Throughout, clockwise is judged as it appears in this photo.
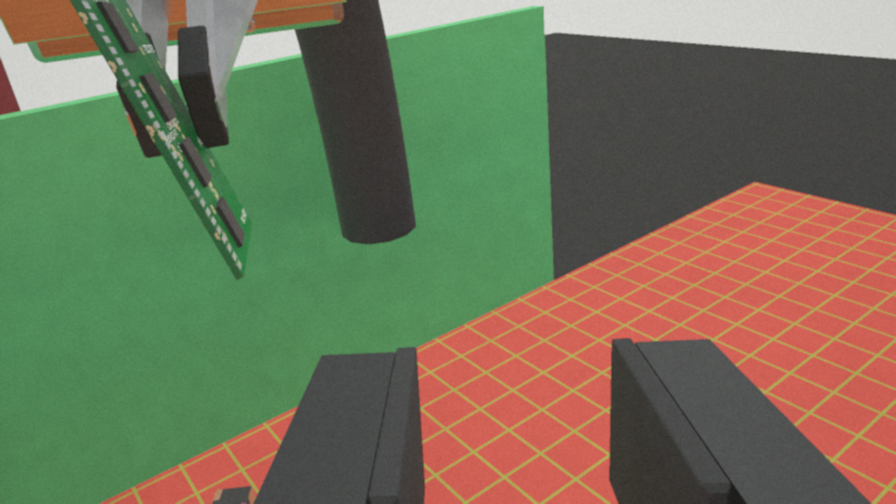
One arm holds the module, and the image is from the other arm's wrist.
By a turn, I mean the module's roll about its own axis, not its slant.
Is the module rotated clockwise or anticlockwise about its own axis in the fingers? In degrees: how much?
anticlockwise, 16°
